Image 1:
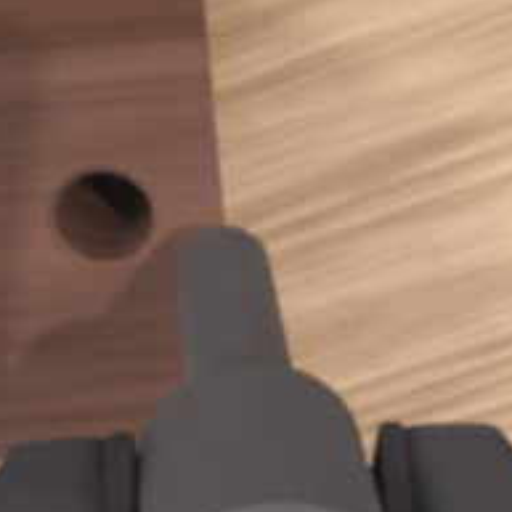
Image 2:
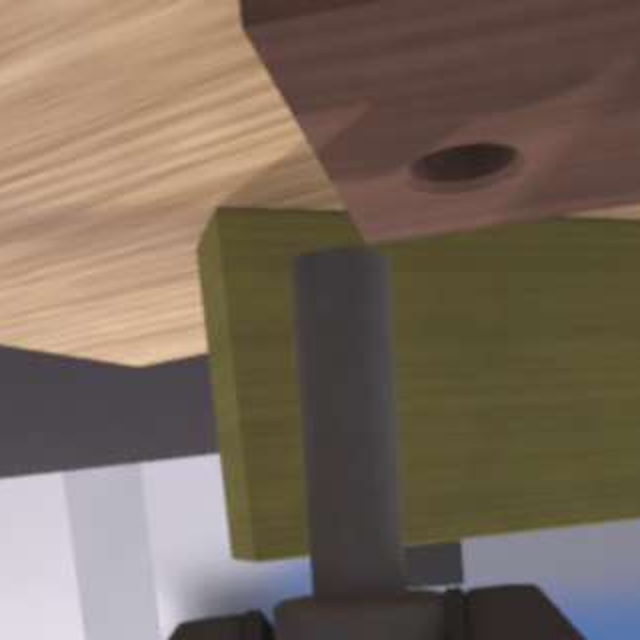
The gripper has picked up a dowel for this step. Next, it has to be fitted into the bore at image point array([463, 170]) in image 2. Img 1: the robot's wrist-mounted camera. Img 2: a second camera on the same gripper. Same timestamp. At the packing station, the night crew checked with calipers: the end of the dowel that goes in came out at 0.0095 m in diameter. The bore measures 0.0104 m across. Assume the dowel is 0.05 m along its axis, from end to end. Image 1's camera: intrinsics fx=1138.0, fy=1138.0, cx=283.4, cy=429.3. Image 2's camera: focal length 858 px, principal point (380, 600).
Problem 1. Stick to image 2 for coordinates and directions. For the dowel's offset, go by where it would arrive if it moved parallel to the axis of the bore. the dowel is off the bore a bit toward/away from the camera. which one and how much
toward, 2 mm

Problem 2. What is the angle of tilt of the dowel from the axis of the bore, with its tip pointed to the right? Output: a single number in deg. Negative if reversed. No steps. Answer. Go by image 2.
+2

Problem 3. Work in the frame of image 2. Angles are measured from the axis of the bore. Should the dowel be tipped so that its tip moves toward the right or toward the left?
Its tip should move toward the left.
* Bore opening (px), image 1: (104, 221)
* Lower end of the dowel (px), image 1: (224, 268)
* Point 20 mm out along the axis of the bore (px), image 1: (91, 312)
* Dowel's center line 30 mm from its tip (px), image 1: (248, 435)
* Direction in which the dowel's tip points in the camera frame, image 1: [-0.11, -0.57, 0.81]
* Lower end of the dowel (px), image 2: (339, 262)
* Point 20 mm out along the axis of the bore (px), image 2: (480, 382)
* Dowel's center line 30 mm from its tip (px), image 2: (358, 572)
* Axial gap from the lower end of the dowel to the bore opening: 8 mm
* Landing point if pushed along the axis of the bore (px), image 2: (331, 180)
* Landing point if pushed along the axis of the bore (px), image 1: (222, 236)

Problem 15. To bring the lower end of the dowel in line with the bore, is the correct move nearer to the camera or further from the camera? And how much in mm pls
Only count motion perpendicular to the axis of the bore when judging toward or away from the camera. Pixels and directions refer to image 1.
Nearer, 1 mm

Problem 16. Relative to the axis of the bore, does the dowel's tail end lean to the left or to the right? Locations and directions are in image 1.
Right
